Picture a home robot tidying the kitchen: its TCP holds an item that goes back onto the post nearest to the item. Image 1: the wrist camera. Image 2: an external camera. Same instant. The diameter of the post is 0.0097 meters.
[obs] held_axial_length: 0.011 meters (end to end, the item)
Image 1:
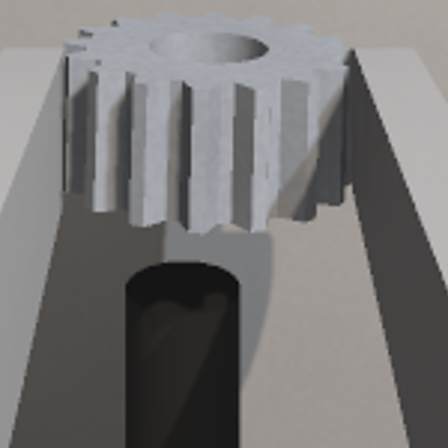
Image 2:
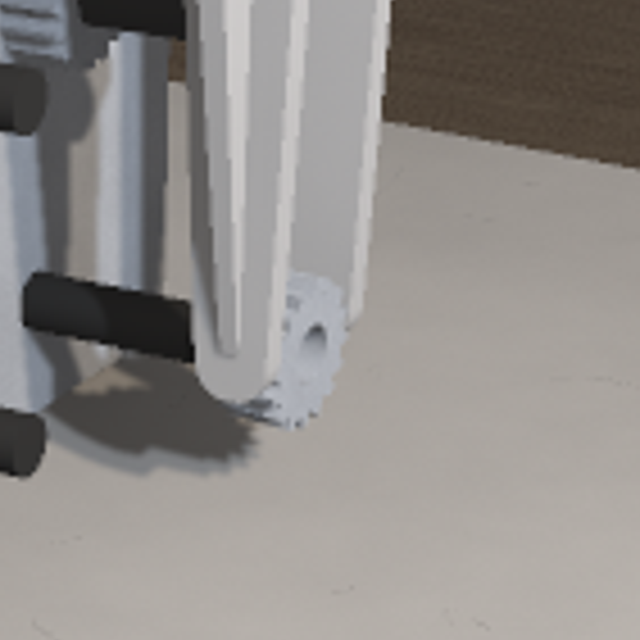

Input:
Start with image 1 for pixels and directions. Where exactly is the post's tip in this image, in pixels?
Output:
(182,286)
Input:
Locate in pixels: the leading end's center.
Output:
(205,176)
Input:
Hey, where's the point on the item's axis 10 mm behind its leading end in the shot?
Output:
(208,54)
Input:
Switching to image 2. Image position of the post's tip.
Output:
(200,334)
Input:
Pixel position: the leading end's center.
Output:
(250,340)
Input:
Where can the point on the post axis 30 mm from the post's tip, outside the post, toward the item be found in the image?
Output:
(371,370)
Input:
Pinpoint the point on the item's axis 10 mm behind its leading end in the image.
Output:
(307,354)
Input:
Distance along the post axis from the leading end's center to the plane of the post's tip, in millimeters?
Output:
10.0 mm
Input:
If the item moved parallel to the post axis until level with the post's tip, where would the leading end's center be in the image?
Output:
(194,328)
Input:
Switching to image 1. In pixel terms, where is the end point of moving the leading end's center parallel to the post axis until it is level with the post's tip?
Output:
(205,296)
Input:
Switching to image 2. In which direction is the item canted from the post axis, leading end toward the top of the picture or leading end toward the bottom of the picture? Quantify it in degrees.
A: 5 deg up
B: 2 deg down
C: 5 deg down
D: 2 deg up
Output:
D
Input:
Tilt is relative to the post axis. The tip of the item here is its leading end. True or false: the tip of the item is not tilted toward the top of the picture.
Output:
False
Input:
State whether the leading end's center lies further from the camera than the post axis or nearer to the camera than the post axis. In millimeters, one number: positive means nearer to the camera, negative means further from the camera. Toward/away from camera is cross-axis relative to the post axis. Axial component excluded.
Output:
2.4
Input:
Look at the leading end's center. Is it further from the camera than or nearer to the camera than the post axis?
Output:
nearer
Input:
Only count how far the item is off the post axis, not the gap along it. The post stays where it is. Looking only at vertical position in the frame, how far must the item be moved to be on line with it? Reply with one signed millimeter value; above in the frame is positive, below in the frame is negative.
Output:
-0.8 mm
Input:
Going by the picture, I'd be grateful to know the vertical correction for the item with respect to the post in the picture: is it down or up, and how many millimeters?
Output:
Down, 0.8 mm
